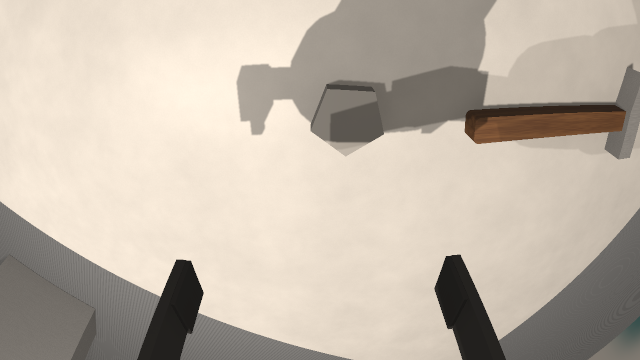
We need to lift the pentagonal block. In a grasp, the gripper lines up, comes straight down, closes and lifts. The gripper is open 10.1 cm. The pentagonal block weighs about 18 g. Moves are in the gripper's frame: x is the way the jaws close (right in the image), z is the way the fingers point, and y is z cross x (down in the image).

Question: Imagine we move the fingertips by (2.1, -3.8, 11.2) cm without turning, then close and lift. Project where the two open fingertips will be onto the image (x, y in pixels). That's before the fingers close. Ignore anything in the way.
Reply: (270, 101) and (423, 101)

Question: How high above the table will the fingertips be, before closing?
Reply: 0.7 cm

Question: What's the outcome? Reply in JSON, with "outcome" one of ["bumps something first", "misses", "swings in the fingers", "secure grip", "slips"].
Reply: {"outcome": "secure grip"}

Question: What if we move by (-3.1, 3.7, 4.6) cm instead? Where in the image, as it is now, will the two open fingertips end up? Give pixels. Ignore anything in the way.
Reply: (187, 258) and (352, 260)

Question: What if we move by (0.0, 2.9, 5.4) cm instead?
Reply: (234, 242) and (402, 239)
